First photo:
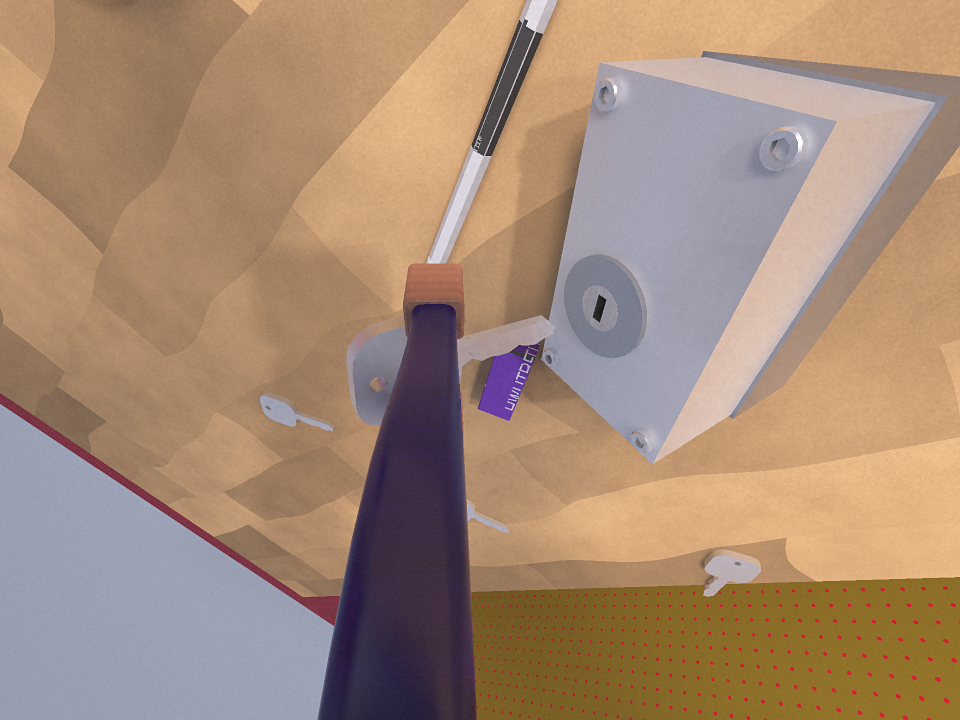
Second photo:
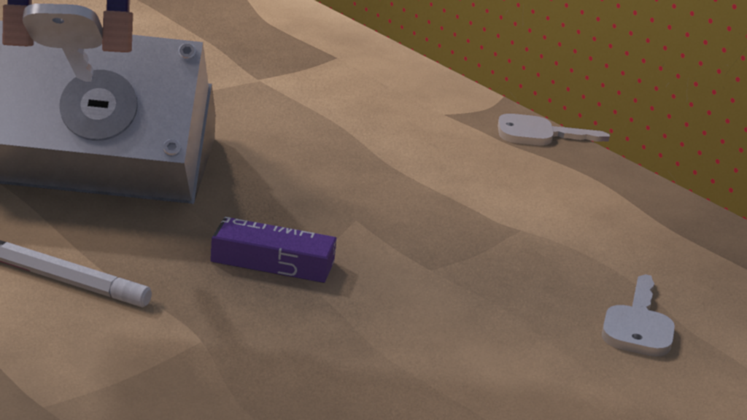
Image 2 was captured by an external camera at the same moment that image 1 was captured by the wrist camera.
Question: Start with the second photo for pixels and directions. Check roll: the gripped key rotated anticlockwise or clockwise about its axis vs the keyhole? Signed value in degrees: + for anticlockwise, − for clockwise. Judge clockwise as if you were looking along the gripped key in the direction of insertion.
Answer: +3
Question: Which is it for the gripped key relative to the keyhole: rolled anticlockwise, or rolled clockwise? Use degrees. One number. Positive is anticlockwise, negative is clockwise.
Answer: +3
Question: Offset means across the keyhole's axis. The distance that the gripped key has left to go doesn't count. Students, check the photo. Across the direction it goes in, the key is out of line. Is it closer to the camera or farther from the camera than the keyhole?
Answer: Farther
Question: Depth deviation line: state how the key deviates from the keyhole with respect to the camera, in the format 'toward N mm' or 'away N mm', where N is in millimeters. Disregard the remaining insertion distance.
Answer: away 1.6 mm
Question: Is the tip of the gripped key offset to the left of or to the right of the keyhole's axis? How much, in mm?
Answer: 0.6 mm left
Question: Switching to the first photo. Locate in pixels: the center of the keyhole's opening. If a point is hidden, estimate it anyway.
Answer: [599, 308]
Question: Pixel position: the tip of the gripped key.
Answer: [550, 327]
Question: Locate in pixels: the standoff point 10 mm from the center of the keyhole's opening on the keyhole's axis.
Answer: [572, 318]
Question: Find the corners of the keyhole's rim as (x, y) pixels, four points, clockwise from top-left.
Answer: [598, 294], [606, 299], [599, 322], [592, 317]
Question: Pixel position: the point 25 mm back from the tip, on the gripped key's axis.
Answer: [469, 351]
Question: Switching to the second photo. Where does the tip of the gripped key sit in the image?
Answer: [88, 78]
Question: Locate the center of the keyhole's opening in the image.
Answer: [98, 103]
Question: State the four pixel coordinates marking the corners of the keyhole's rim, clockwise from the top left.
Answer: [88, 99], [109, 101], [107, 108], [87, 106]
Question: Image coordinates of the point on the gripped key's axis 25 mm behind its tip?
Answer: [73, 47]
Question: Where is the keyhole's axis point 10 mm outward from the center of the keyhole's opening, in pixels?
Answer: [94, 92]
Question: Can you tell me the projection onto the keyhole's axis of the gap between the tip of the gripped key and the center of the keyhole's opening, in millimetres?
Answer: 19.1
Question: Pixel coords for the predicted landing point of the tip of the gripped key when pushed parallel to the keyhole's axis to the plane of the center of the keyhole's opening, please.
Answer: [95, 100]
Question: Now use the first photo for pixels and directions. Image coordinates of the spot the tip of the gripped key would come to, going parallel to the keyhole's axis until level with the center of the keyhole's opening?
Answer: [603, 307]
